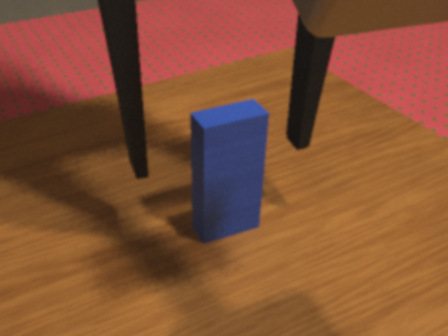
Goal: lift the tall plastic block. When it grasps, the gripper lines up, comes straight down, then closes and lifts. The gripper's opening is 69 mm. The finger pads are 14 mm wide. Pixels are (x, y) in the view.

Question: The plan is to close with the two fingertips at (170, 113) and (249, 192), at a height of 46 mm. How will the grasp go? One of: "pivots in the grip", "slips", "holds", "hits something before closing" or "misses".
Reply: holds
